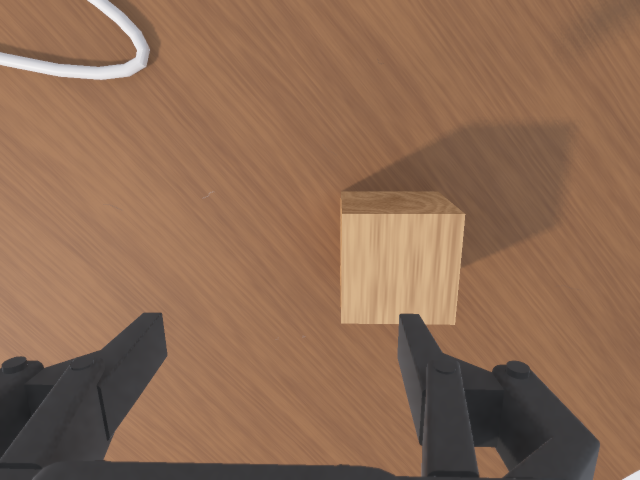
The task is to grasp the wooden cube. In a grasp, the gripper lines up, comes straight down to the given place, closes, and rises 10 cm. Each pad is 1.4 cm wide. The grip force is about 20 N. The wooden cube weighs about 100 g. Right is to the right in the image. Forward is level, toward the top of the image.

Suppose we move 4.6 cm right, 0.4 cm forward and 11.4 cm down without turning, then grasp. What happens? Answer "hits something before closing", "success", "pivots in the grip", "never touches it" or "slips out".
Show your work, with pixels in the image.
Open fingertips: (330, 222) and (457, 222)
Their height above the table: 2.3 cm
Way in: clear.
The fingers overlap it by 3.2 cm from their tips.
Width at the pads: 5.5 cm
Once gripped, the pads press on it head-on.
Weight: about 100 g
Center of mass: (393, 252), 1.5 cm horizontally from the middle of where it's gripped
The pads can hold that.
Answer: success

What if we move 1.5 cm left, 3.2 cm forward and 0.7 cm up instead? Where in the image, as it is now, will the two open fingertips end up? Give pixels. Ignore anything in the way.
(81, 233) and (347, 232)

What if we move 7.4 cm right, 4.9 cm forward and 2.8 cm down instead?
(416, 154) and (637, 152)

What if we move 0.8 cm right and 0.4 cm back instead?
(193, 347) and (425, 348)

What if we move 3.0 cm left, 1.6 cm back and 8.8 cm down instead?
(175, 274) and (310, 275)
